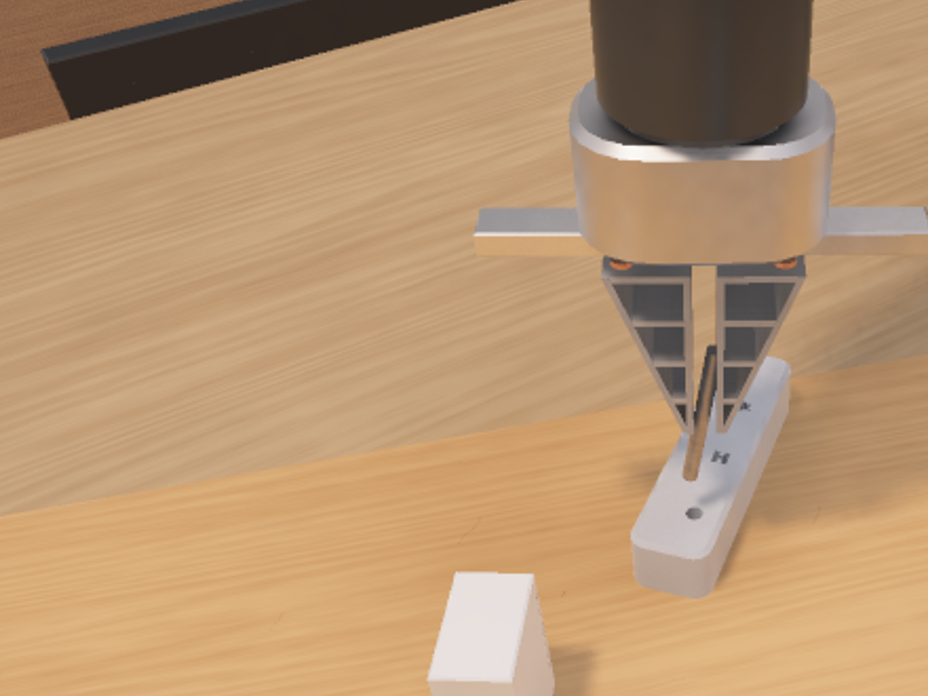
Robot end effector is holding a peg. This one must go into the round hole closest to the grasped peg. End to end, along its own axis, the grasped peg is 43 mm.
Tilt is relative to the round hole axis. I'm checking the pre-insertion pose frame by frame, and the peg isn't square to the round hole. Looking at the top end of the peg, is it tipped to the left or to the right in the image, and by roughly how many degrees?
To the right, about 9.8°
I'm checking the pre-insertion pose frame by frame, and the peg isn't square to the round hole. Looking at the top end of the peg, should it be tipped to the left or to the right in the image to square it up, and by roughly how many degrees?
To the left, about 9.8°
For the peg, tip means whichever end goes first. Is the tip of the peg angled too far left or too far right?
Too far left
